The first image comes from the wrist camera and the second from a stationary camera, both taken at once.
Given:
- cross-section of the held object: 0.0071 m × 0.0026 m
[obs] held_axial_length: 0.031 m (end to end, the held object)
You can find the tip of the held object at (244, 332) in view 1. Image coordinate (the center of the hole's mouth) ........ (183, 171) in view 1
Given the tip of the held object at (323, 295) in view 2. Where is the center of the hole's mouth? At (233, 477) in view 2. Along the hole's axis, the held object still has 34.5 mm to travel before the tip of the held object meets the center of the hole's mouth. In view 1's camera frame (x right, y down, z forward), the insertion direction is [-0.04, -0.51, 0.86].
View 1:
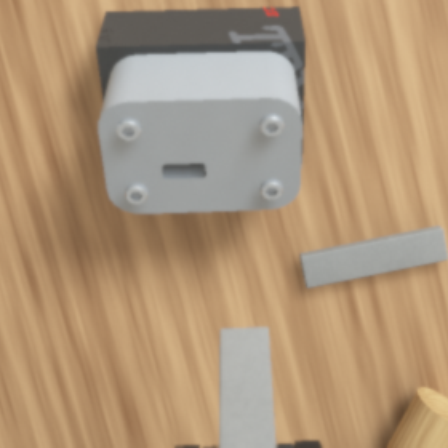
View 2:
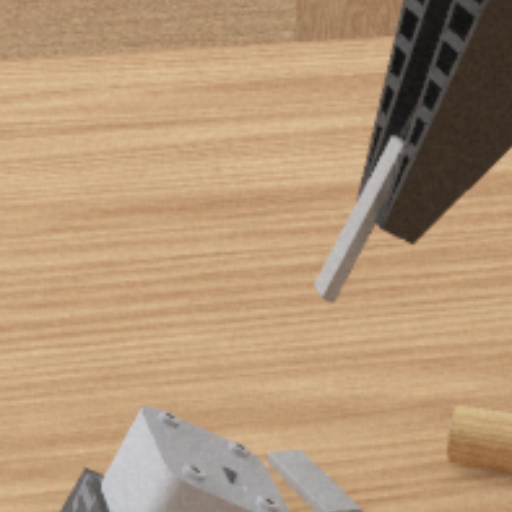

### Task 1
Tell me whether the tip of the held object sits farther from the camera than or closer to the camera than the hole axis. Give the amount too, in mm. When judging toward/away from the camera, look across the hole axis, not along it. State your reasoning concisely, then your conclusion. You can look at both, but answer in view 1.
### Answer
View 1: tip at (244, 332), hole at (183, 171)
View 2: tip at (323, 295), hole at (233, 477)
Let g be the gap along the axis, d the offset away from view 1's camera, and s the offset to the right in view 1
s ≈ 10.4 mm
In view 1 it looks 22.6 mm out along the axis: 0.63 g + 0.78 d - 0.05 s = 22.6
In view 2 it looks 36.1 mm out along the axis: 0.97 g + 0.08 d + 0.25 s = 36.1
Solving: g = 34.4 mm, d = 1.9 mm
Answer: farther, 1.9 mm

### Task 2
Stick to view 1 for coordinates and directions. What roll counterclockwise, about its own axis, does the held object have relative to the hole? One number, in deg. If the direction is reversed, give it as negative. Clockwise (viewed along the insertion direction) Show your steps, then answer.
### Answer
Across its tip, its midline runs from (219, 332) to (268, 331)
Matched to the hole, that would run from (219, 332) to (268, 331)
So it's rolled about 0°
Answer: 0

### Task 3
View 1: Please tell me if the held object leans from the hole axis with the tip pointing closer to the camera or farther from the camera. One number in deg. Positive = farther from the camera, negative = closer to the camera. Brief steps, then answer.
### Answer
If it were straight, the held object would be seen about 51° from end-on
It's seen about 50° from end-on
Its back end leans 51 - 50 = 1° closer to the camera, so its tip points farther from the camera
Answer: 1

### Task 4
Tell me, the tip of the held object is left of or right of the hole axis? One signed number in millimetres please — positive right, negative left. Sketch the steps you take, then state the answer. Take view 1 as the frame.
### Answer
Tip at (244, 332), hole at (183, 171)
Gap along the axis ≈ 34.5 mm
Pushed straight in, it lands at (240, 179)
Its miss has a component of 56.4 px right
Scale that way ≈ 5.4 px/mm
Offset = 56.4 / 5.4 = 10.4 mm
Answer: 10.4
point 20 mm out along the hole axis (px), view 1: (177, 250)
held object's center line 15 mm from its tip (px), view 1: (246, 427)
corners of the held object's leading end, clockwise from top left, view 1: (219, 326), (268, 325), (268, 337), (220, 338)
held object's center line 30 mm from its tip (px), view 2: (400, 147)
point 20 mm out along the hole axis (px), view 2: (286, 380)
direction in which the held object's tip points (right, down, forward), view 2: [-0.44, 0.88, 0.17]
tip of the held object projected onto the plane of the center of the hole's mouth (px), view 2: (234, 460)
